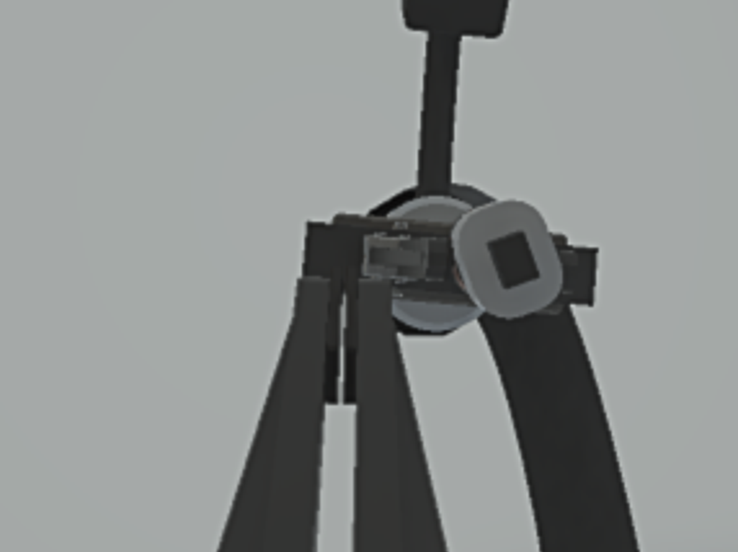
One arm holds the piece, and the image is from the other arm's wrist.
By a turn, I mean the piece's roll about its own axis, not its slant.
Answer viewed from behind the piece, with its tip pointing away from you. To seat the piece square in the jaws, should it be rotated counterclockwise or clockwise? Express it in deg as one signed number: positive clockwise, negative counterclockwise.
-25
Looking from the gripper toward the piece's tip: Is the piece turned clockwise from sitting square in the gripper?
Yes
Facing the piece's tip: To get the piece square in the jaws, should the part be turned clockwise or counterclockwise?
Clockwise
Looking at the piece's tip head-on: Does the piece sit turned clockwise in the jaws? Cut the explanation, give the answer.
No
